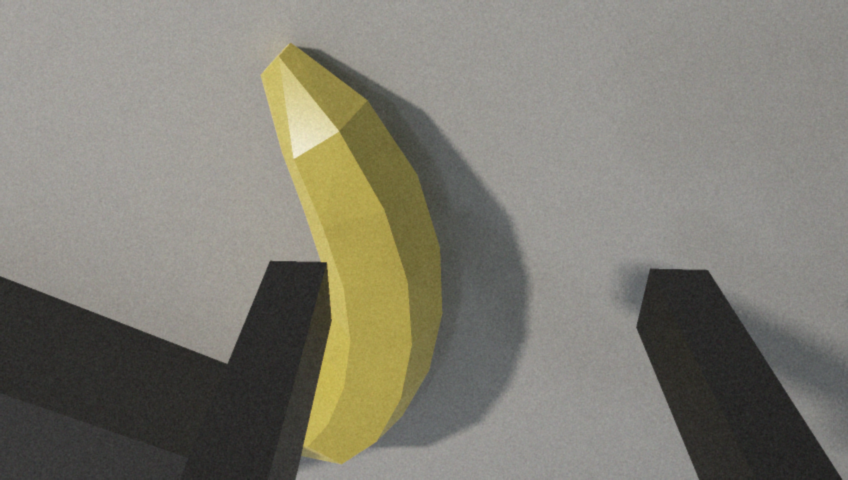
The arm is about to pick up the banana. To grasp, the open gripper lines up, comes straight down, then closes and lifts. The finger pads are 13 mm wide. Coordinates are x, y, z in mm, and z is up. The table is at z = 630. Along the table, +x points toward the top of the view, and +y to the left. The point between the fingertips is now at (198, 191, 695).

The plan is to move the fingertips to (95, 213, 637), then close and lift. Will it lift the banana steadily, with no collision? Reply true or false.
false

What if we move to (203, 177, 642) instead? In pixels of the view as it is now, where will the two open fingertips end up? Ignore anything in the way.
(415, 149) and (642, 153)

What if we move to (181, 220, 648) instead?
(249, 235) and (466, 239)

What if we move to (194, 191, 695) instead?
(332, 310) and (637, 316)

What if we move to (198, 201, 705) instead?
(262, 322) and (597, 329)

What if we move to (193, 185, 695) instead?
(363, 311) and (668, 318)

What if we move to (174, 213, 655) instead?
(274, 272) and (495, 276)
